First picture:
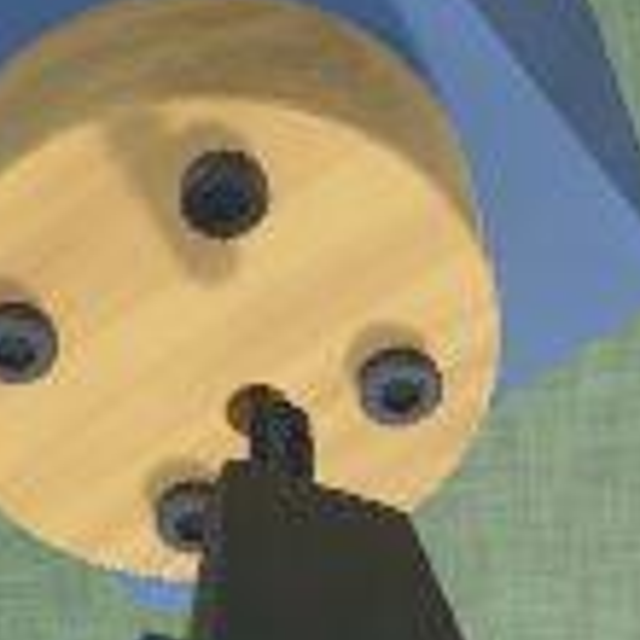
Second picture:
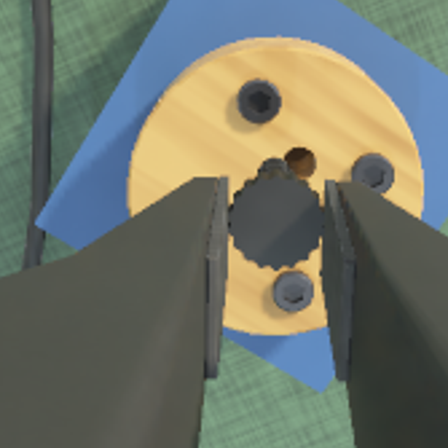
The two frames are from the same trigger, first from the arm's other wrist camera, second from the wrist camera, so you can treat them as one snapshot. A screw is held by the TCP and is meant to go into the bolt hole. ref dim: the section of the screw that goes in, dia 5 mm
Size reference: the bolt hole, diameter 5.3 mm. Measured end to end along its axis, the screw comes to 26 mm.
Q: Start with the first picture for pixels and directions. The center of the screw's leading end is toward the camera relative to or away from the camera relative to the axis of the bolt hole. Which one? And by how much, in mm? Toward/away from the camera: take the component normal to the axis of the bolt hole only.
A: toward, 4 mm

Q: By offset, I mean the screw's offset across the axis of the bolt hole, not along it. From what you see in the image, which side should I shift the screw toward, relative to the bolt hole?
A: The left
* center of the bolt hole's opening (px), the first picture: (257, 410)
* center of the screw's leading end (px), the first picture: (280, 427)
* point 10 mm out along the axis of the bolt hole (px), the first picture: (262, 487)
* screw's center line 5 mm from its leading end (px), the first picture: (281, 465)
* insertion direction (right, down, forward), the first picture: [-0.02, -0.63, 0.78]
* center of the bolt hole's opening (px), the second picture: (299, 164)
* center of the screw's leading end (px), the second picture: (274, 173)
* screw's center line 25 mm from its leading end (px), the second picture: (276, 222)
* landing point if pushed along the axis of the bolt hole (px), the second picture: (273, 163)
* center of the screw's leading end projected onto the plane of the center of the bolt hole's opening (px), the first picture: (276, 371)

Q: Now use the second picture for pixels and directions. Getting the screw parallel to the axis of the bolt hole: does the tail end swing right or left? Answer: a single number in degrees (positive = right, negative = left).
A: +1
